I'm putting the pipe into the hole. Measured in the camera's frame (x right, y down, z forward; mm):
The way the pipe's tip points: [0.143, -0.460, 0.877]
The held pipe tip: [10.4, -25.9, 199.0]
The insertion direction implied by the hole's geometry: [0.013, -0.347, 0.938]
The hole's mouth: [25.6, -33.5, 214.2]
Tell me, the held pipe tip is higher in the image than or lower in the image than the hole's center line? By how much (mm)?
1.9 mm lower
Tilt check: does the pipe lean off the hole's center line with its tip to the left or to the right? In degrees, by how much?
7° right
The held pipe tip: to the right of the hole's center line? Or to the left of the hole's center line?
Left
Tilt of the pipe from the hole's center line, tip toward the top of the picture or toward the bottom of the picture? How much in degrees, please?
7° up
